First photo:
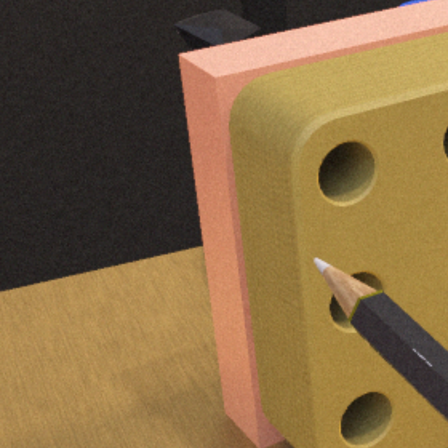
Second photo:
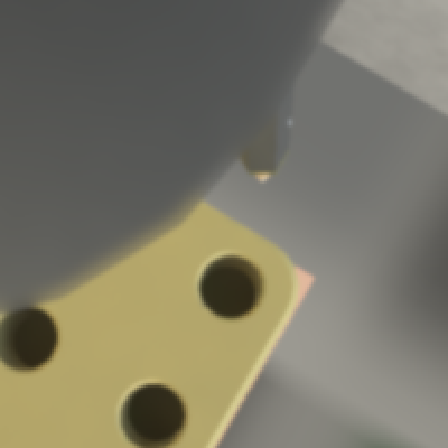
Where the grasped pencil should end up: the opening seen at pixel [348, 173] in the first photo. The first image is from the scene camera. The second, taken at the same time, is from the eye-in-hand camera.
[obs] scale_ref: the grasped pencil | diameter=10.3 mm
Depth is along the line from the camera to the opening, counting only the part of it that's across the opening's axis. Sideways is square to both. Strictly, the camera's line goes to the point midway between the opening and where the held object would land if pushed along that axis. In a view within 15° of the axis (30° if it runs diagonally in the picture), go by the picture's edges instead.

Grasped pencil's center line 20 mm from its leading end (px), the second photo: [262, 156]
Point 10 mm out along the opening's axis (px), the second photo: [231, 283]
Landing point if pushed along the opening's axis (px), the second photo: [256, 193]
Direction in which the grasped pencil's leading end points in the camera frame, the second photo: [0.00, 0.25, 0.97]
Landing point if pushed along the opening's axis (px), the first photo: [265, 221]
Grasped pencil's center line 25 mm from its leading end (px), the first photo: [373, 315]

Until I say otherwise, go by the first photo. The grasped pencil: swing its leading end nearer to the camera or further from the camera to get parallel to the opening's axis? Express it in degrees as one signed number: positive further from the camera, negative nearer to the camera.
2
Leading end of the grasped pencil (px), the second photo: [262, 177]
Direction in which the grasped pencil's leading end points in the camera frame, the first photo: [-0.57, -0.39, 0.72]
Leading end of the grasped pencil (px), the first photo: [315, 260]

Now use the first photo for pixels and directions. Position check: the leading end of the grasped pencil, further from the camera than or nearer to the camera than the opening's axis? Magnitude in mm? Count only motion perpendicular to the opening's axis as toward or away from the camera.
11 mm nearer

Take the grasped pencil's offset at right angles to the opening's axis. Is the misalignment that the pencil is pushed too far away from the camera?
No

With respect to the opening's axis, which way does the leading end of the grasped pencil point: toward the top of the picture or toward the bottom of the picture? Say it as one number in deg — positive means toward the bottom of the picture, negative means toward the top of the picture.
-4

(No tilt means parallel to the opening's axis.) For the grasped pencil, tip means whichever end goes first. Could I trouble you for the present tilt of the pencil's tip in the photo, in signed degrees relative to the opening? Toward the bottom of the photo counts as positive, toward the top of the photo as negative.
-4°

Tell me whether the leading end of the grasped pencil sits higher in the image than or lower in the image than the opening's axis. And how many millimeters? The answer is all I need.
20 mm lower

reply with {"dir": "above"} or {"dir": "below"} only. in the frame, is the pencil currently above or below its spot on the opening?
{"dir": "below"}
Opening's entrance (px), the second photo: [230, 286]
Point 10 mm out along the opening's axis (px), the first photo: [370, 187]

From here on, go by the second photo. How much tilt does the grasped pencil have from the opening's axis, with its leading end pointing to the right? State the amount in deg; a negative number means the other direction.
3

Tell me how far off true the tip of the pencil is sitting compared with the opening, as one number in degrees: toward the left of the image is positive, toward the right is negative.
-3°
